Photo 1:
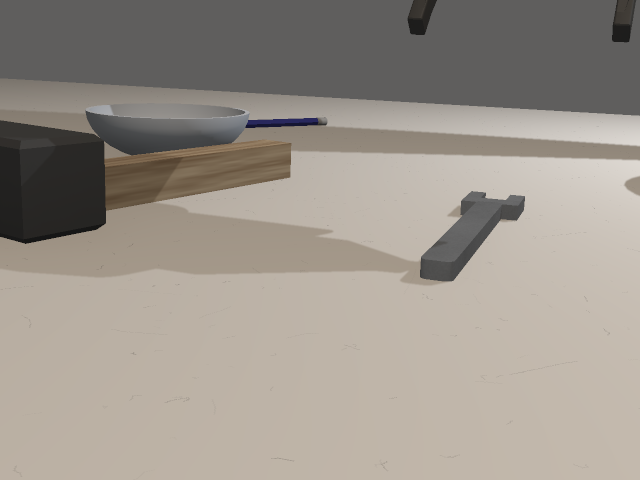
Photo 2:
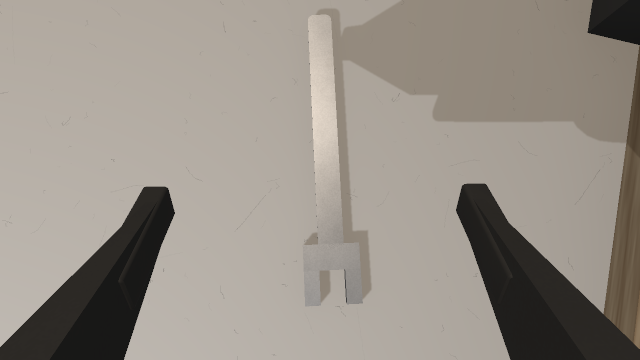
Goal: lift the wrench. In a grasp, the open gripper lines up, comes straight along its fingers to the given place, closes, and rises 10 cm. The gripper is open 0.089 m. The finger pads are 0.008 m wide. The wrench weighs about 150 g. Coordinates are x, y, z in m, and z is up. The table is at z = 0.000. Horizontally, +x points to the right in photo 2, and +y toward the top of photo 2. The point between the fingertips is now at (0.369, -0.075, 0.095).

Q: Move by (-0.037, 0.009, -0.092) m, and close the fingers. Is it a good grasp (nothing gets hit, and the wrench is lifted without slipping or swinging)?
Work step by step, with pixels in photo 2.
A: Open fingertips: (165, 203) and (330, 201)
Their height above the table: 0.002 m
Way in: a finger hits the wrench at (342, 224).
Answer: No.

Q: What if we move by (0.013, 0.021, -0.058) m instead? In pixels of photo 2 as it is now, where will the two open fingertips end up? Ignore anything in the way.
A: (248, 168) and (441, 166)

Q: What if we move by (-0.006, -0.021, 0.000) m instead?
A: (147, 270) and (442, 267)
